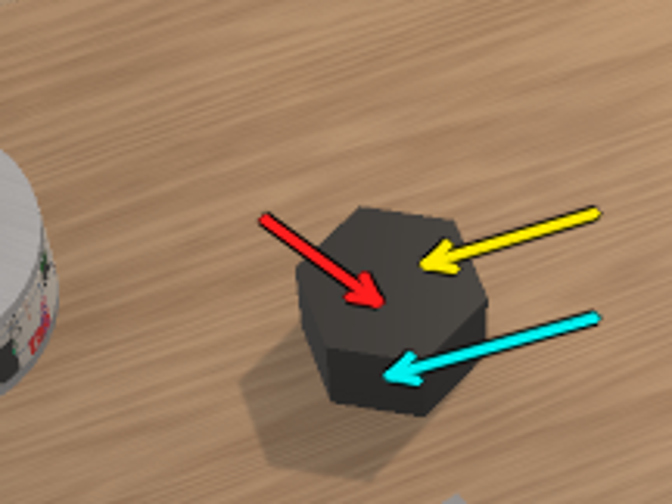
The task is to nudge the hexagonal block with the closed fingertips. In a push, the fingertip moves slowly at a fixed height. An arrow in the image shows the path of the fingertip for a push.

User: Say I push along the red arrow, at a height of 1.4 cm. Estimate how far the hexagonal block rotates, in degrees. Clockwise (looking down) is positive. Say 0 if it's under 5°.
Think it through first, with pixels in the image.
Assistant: The push goes from (265, 219) to (377, 301).
In the image, it goes mostly right.
The center of mass is at (392, 312).
The push's line passes through the center of mass.
Pushing right, through the center of mass, slides it with almost no turn.
Answer: 0
